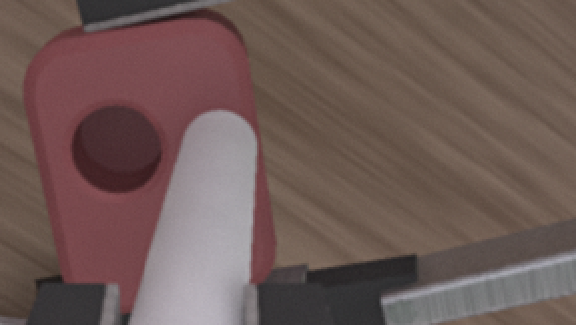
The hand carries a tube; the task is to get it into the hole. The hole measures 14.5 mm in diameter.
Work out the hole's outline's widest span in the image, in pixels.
92
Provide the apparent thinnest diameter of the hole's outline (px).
88
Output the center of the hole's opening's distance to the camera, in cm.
18.0 cm
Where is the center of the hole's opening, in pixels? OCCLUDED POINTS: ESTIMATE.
[115, 151]
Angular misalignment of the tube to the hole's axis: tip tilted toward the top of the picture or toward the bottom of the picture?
up
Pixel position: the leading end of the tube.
[219, 146]
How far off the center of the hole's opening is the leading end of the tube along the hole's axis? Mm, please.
Unclear when looking along the axis: about 0 to 8 mm. A look from the side would settle it.
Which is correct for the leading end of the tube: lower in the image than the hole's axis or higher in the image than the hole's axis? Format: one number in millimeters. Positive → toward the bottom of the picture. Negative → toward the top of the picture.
-1.6
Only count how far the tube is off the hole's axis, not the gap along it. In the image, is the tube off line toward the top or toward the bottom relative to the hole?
Toward the top
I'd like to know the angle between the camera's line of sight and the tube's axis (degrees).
15
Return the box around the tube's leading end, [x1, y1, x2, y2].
[183, 110, 256, 181]
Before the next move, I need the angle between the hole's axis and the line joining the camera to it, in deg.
15
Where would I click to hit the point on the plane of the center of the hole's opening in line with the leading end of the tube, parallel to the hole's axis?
[219, 142]
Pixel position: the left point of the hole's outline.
[70, 151]
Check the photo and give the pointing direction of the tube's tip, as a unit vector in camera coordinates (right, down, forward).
[0.04, -0.34, 0.94]
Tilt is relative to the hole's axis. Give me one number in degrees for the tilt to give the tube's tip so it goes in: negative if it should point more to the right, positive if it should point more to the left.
+3°
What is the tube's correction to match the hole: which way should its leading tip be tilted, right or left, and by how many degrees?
Left, 3 degrees
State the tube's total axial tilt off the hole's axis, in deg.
3
